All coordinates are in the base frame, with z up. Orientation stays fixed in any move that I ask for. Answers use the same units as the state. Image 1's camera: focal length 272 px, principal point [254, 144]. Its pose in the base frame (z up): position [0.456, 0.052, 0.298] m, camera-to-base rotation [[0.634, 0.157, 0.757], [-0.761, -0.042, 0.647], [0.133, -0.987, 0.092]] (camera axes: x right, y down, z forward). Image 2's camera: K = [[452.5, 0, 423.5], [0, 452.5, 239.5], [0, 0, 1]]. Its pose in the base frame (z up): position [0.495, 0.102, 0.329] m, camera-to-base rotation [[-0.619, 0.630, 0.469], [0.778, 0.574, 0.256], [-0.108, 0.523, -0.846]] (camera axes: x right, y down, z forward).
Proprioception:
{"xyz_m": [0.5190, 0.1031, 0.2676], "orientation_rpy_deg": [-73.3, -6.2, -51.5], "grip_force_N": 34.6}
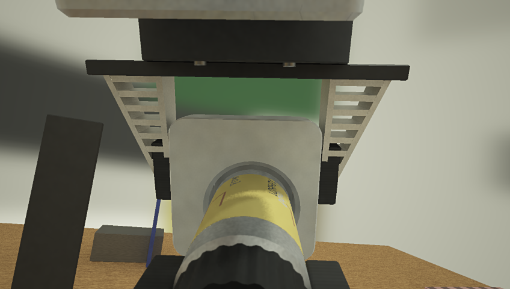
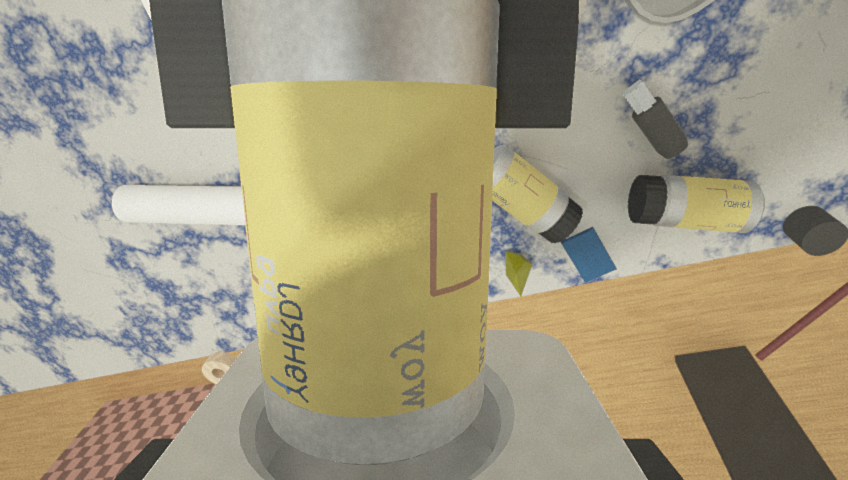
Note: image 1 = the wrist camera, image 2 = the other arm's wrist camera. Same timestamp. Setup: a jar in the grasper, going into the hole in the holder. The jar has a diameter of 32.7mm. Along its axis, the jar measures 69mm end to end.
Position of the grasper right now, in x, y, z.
[0.5190, 0.1031, 0.2676]

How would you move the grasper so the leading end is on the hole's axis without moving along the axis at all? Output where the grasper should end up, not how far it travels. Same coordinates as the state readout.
[0.5197, 0.1035, 0.2648]

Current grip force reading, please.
34.6 N
